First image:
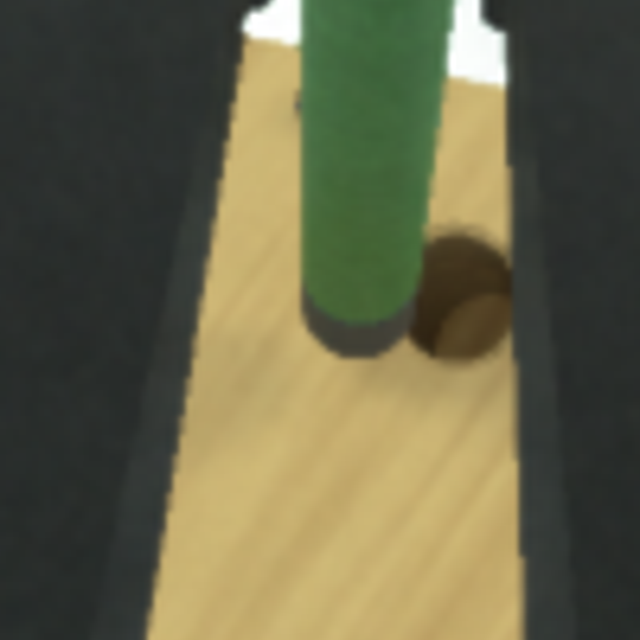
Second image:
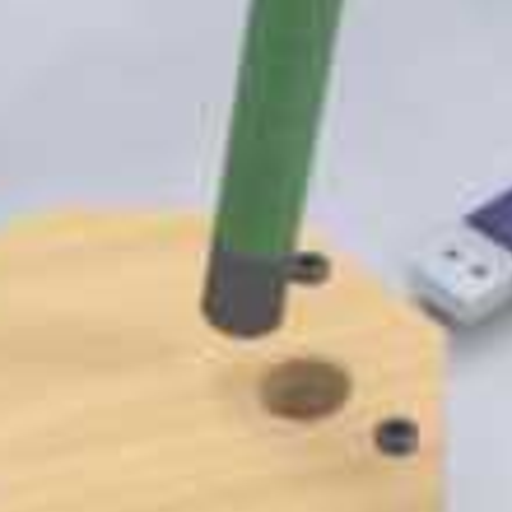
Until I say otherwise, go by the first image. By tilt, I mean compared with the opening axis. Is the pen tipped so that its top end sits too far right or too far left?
right
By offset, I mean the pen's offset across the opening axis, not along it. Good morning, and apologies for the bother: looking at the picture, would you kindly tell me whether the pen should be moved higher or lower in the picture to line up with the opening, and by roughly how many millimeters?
Higher, by 1.8 mm
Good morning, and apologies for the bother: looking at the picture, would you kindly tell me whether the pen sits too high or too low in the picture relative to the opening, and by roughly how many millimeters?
Too low, by 1.8 mm
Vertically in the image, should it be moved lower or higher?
Higher
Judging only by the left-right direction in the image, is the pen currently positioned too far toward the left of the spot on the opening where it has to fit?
Yes
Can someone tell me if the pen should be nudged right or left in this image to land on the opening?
It should be nudged right.
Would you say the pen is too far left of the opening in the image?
Yes
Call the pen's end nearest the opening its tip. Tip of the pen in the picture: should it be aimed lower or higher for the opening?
higher
